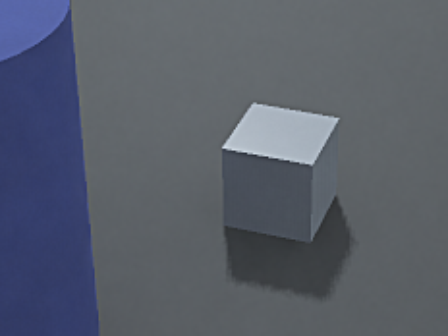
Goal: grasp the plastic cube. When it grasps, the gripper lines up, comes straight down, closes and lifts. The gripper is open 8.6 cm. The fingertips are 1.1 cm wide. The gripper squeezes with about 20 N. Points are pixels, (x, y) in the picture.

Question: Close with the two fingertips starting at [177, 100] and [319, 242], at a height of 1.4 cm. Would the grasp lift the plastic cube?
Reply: No
